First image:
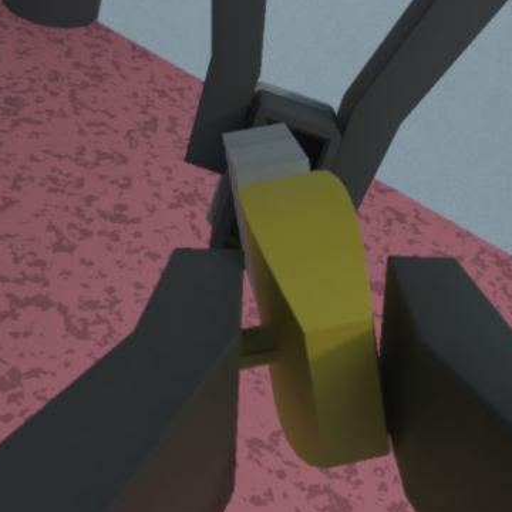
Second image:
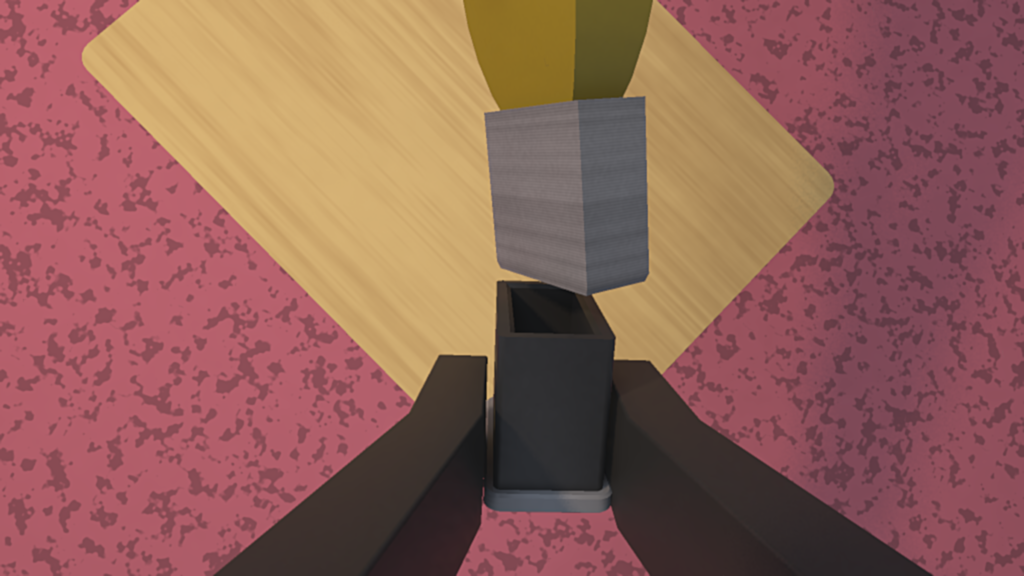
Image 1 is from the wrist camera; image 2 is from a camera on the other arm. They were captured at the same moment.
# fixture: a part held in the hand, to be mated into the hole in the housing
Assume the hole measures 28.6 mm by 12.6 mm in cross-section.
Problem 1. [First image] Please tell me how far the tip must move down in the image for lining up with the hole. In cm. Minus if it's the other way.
0.21
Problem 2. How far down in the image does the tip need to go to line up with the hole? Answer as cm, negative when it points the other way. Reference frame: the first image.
0.21
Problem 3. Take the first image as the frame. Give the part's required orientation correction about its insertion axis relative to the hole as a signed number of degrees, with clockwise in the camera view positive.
28°
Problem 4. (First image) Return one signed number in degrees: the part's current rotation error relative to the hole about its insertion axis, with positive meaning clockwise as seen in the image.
-28
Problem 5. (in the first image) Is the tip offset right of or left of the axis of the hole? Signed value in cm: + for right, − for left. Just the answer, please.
-0.23
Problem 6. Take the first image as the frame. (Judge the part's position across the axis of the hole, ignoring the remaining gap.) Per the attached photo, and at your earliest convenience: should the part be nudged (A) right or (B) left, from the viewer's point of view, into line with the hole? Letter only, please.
A
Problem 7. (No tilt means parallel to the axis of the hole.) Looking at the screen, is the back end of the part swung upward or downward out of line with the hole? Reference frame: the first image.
downward
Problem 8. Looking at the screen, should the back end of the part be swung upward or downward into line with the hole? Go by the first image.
upward
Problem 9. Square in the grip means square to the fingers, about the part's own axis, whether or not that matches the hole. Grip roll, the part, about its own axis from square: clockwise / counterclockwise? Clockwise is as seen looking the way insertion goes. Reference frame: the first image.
Counterclockwise
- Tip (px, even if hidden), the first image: (263, 194)
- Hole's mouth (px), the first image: (274, 196)
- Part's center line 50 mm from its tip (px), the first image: (307, 298)
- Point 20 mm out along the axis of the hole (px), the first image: (277, 224)
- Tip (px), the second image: (566, 274)
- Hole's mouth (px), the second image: (548, 305)
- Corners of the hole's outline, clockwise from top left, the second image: (510, 283), (573, 285), (596, 333), (515, 331)
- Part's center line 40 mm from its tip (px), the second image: (552, 26)
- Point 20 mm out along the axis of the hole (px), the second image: (554, 192)
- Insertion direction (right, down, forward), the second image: [-0.04, 0.96, 0.26]
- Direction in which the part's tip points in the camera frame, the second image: [0.08, 0.96, 0.25]
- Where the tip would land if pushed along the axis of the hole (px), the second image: (564, 307)
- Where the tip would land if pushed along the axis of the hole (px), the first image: (263, 186)
